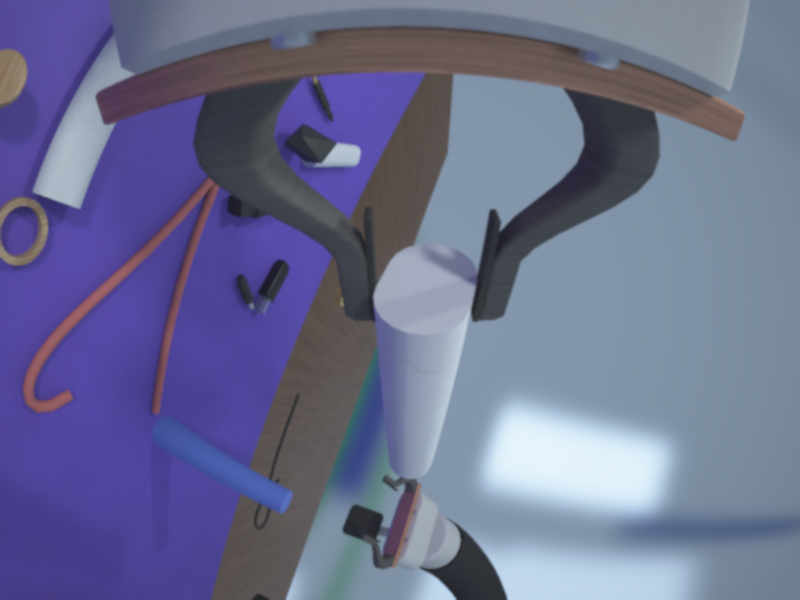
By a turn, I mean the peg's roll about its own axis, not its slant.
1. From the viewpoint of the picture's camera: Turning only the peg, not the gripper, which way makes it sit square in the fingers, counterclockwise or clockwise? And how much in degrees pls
Counterclockwise, 18°

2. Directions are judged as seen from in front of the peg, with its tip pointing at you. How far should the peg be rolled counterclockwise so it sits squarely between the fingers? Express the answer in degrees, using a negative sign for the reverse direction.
-18
